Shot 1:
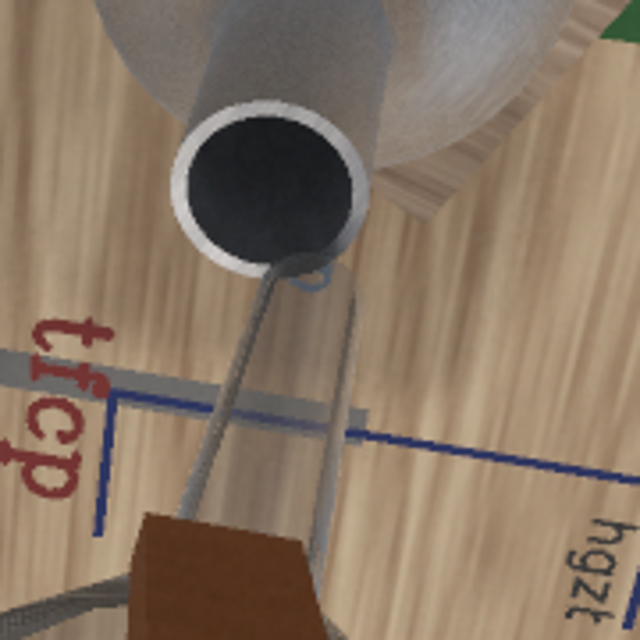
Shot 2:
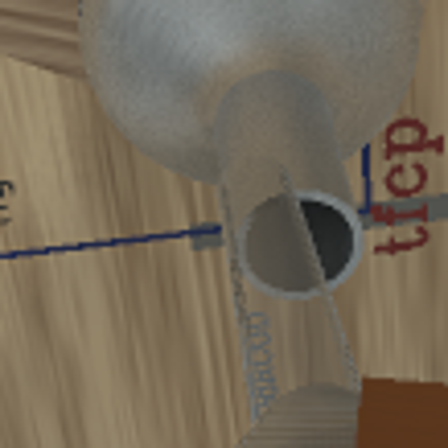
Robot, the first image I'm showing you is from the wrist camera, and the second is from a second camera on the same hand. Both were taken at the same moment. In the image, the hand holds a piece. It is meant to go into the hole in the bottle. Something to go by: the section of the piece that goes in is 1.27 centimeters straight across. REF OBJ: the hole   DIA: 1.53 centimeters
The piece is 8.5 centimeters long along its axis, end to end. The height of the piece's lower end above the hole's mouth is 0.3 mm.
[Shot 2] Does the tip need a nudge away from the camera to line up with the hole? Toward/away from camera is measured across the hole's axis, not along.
yes

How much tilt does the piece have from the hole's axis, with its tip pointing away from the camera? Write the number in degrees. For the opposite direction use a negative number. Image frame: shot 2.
-0.6

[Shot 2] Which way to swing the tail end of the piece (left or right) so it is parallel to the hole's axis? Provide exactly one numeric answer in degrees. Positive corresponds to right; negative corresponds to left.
-2.0

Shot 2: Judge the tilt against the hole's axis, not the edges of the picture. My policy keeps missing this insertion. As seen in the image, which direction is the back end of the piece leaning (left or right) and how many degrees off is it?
Right, 2.0 degrees
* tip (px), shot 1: (310, 300)
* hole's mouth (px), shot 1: (268, 192)
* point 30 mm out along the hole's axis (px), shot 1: (228, 364)
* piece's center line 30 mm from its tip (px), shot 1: (264, 479)
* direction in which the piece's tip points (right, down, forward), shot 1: [0.20, -0.51, 0.84]
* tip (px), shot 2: (254, 188)
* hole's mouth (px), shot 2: (299, 246)
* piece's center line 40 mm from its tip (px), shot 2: (301, 378)
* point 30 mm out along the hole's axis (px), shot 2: (328, 384)
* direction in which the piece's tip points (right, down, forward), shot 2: [-0.20, -0.58, 0.79]
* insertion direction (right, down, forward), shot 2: [-0.17, -0.57, 0.80]
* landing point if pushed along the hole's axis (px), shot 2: (254, 187)
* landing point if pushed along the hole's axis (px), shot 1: (311, 299)
